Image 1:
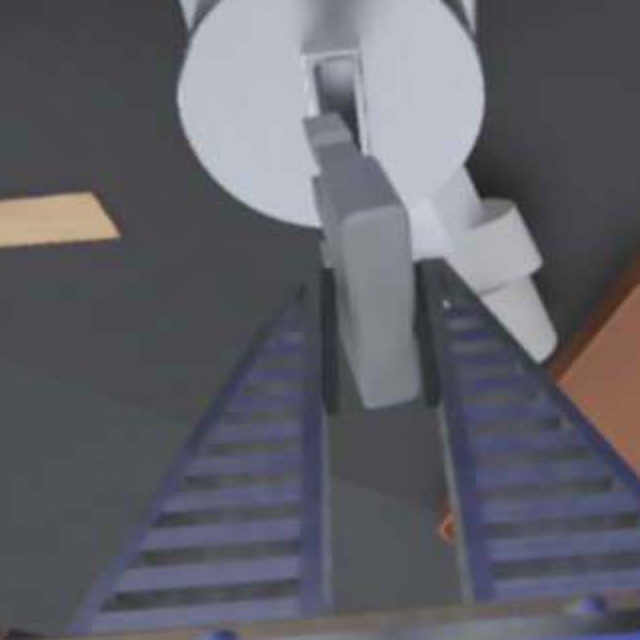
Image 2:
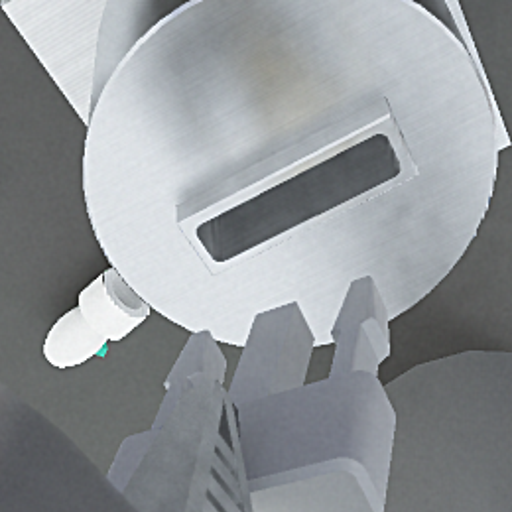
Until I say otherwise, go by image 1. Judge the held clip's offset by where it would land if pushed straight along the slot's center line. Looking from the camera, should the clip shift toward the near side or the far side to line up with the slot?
Far side
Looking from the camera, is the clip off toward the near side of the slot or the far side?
Near side
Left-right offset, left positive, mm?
2.9 mm
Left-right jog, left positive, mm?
-2.9 mm
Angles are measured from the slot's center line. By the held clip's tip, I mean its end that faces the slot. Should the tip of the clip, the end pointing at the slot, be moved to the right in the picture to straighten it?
Yes
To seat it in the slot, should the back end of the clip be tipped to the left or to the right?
left
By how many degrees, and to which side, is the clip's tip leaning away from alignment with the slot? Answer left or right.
11 degrees, left
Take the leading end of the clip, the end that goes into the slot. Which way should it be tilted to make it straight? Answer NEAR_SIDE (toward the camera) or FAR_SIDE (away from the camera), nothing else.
NEAR_SIDE
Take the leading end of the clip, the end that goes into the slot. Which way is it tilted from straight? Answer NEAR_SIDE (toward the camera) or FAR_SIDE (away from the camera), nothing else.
FAR_SIDE
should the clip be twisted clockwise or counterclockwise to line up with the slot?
counterclockwise
